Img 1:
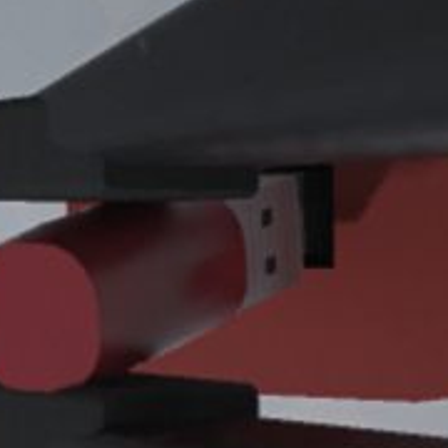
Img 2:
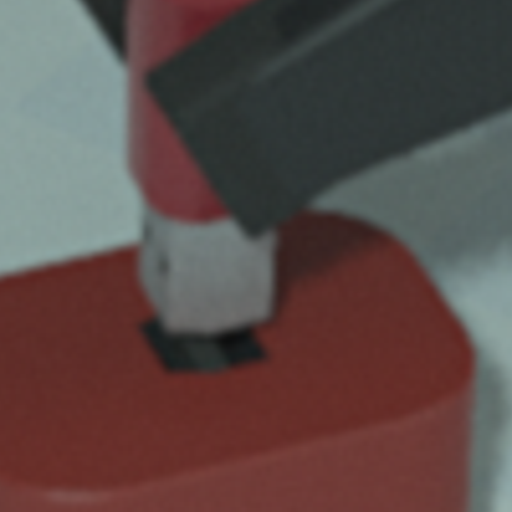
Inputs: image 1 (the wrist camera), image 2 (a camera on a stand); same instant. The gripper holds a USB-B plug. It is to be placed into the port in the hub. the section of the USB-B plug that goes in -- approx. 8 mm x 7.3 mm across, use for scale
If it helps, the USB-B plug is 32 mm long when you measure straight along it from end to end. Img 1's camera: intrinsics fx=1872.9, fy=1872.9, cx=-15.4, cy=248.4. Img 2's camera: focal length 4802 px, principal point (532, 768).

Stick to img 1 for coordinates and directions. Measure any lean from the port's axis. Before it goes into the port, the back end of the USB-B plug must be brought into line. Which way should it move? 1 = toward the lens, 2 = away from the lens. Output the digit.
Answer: 1

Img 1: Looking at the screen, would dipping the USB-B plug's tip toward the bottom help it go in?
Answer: Yes

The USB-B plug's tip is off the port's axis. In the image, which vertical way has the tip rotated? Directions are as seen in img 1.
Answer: Up

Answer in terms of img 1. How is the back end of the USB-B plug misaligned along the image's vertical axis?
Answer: Tilted down

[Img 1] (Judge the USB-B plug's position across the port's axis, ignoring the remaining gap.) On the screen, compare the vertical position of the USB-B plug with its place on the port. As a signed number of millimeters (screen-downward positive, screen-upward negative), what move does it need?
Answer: -1 mm
